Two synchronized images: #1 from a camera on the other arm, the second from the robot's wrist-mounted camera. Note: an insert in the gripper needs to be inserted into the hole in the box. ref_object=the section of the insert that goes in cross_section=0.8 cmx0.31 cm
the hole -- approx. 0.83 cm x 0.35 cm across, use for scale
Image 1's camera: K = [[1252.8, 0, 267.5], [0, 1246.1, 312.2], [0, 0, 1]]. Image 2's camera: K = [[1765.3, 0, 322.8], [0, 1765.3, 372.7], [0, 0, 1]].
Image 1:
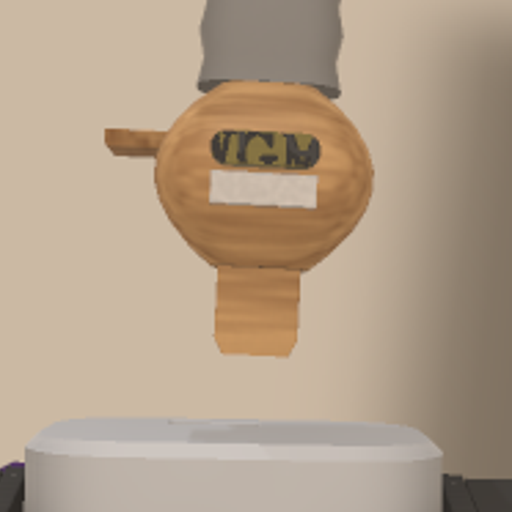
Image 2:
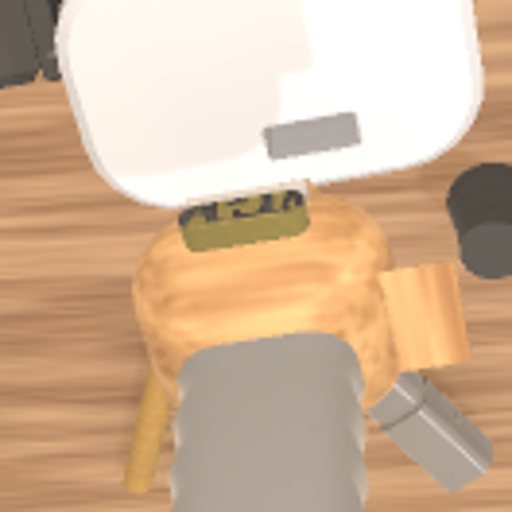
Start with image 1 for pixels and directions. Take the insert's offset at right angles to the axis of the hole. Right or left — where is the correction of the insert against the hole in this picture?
Left

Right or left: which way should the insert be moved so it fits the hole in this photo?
left

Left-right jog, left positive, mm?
3.8 mm

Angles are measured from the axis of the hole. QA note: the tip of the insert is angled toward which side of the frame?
Left

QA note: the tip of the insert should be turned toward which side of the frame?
Right

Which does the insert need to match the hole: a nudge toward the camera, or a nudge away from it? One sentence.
It needs a nudge toward the camera.

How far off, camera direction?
1.2 mm too far from the camera.
